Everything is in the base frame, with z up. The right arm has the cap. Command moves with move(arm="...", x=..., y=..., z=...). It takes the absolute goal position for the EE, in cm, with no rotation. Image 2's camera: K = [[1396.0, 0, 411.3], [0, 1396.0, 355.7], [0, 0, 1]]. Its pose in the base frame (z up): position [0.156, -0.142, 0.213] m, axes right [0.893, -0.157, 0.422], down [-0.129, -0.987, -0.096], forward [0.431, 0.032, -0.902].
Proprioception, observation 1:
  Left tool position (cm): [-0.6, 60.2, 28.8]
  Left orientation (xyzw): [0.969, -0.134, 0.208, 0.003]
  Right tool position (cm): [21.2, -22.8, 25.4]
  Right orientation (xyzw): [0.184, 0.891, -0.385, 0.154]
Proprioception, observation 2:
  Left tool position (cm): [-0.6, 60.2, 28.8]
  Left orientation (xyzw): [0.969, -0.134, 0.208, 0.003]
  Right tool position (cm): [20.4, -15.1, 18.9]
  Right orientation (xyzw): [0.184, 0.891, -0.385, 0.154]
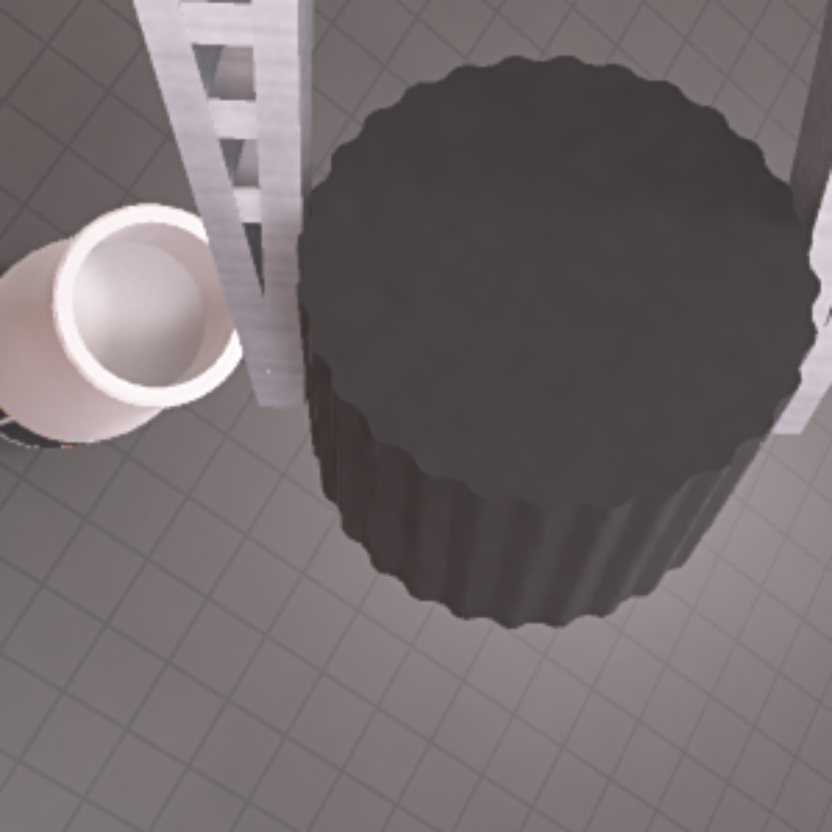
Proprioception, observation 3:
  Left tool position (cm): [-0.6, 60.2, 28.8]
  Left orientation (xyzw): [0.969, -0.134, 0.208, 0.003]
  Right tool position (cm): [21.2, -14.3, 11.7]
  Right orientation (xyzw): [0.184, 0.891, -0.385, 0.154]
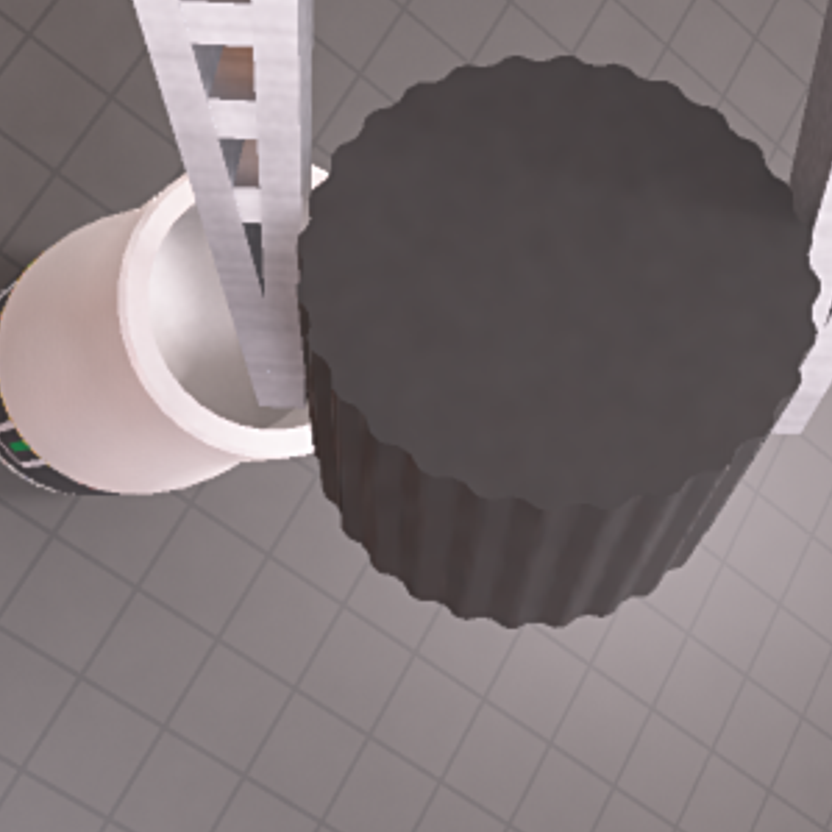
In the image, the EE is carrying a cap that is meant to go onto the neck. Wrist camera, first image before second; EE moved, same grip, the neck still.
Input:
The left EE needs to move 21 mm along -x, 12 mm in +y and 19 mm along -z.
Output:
move(arm="left", x=-2.7, y=61.4, z=26.9)
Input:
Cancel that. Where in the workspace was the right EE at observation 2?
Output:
[20.4, -15.1, 18.9]
